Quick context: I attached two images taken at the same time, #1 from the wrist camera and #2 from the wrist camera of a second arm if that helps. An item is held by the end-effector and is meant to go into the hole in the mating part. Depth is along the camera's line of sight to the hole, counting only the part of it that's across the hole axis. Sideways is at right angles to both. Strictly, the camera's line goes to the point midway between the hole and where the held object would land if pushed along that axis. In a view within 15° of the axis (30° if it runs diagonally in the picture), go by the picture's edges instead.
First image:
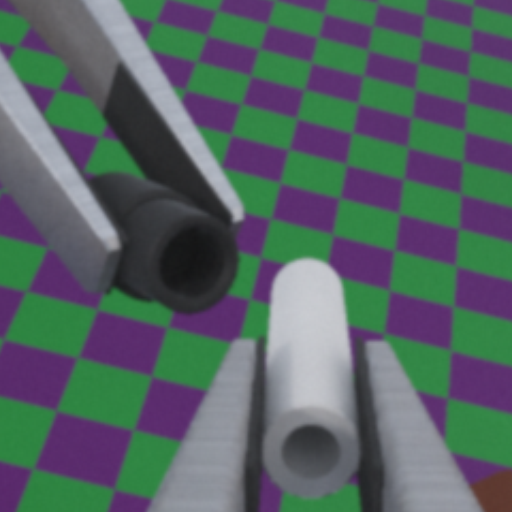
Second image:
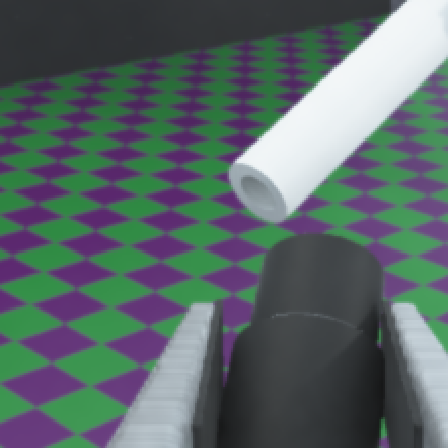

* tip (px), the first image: (307, 293)
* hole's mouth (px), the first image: (195, 264)
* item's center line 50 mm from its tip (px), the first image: (309, 405)
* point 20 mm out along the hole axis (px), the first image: (257, 295)
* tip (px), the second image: (257, 193)
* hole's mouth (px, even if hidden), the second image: (323, 272)
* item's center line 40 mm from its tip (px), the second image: (421, 34)
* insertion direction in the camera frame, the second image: [-0.14, 0.75, -0.65]
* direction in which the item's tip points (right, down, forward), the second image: [-0.62, 0.62, -0.47]
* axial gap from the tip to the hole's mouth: 15.2 mm
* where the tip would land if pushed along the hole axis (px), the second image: (239, 277)
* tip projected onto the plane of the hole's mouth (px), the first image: (258, 270)
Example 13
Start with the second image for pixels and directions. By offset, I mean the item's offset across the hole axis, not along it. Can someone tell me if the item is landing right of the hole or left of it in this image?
It's landing left of it.
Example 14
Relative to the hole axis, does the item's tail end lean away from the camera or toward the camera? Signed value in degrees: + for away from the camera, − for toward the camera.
-7.2
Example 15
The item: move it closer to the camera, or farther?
Closer
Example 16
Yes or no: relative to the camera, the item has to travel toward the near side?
Yes
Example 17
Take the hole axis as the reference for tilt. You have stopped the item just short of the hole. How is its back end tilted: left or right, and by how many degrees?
Right, 29.9°
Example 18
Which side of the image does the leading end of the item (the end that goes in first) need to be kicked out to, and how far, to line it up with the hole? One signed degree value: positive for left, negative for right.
-29.9°
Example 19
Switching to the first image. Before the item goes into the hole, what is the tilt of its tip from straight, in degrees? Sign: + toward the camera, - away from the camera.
-27.8°
